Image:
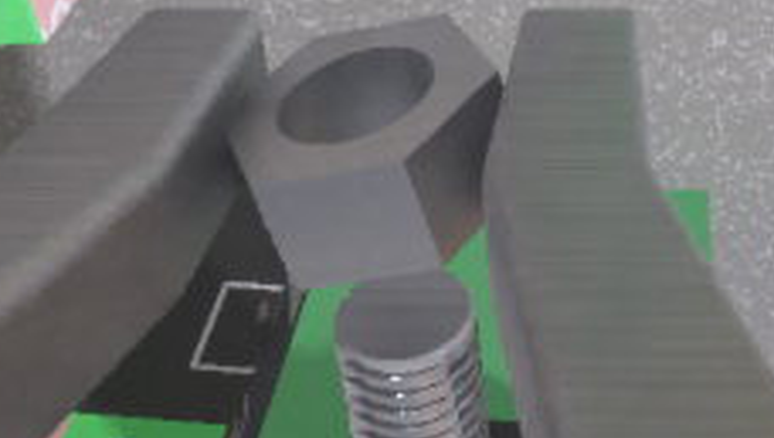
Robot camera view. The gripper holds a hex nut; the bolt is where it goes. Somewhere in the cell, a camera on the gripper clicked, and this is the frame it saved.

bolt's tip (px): (404, 311)
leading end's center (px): (396, 197)
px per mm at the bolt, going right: 12.5
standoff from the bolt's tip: 12 mm
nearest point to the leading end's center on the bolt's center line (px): (388, 201)
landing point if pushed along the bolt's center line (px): (411, 307)
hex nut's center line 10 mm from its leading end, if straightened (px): (382, 94)
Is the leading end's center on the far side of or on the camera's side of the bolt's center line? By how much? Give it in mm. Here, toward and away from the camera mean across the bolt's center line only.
0 mm
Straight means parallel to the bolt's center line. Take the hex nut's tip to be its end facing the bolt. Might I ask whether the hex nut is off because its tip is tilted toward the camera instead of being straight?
Yes
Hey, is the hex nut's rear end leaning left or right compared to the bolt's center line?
left
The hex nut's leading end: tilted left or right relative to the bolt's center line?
right
